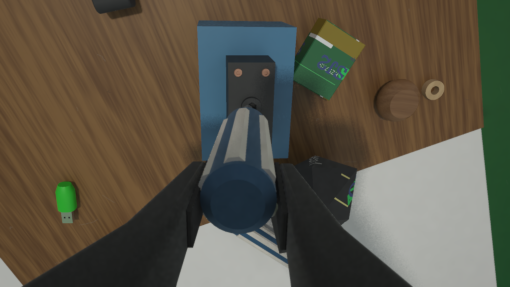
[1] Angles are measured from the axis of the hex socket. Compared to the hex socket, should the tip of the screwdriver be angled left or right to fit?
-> Left.
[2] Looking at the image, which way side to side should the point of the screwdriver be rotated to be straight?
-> Left
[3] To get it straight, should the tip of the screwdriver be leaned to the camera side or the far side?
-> Lean it 8° to the camera side.
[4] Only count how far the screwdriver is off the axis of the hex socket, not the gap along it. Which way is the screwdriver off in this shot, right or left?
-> It's off to the left.
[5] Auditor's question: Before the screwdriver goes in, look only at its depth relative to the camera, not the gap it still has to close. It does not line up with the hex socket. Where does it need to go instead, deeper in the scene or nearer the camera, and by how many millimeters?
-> Deeper in the scene, 1.0 mm
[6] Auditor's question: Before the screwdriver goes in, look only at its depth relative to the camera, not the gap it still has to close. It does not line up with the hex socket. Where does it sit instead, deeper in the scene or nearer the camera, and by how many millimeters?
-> Nearer the camera, 1.0 mm
